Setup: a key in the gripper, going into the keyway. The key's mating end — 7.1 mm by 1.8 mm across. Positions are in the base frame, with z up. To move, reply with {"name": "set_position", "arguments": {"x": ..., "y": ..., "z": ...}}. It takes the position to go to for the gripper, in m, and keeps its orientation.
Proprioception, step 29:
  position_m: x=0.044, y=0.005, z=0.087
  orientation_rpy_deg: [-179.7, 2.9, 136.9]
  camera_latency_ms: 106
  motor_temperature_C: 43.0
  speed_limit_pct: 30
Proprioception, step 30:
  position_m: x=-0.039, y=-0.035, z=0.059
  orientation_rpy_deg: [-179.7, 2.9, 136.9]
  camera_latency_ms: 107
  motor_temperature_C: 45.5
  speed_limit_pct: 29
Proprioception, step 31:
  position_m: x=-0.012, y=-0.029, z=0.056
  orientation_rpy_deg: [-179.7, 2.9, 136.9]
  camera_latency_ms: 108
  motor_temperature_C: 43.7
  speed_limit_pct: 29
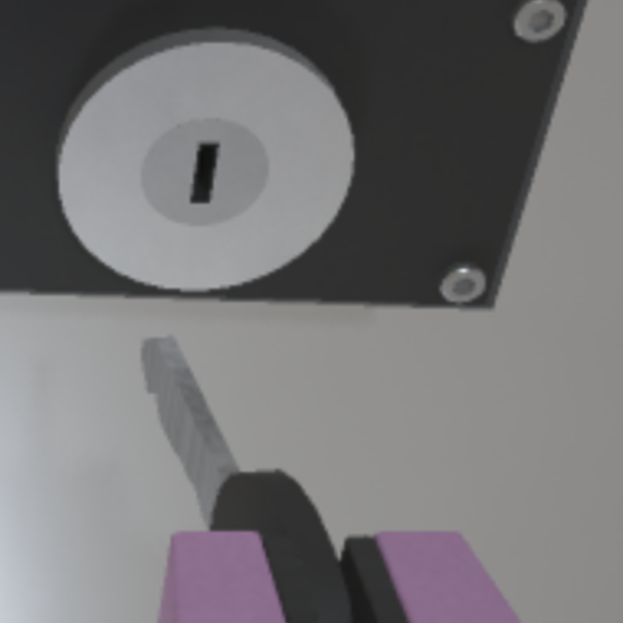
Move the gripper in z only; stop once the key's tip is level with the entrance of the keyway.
{"name": "set_position", "arguments": {"x": -0.012, "y": -0.029, "z": 0.039}}

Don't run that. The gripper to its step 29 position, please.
{"name": "set_position", "arguments": {"x": 0.044, "y": 0.005, "z": 0.087}}
